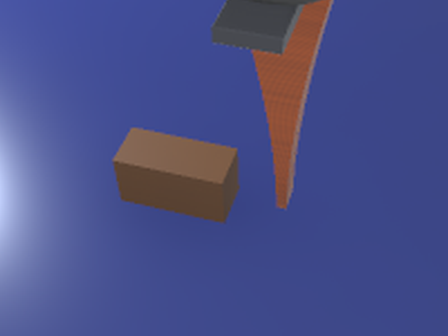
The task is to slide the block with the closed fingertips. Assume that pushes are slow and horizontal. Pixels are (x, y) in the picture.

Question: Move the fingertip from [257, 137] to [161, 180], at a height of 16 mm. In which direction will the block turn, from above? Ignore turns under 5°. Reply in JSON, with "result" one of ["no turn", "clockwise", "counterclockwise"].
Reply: {"result": "clockwise"}
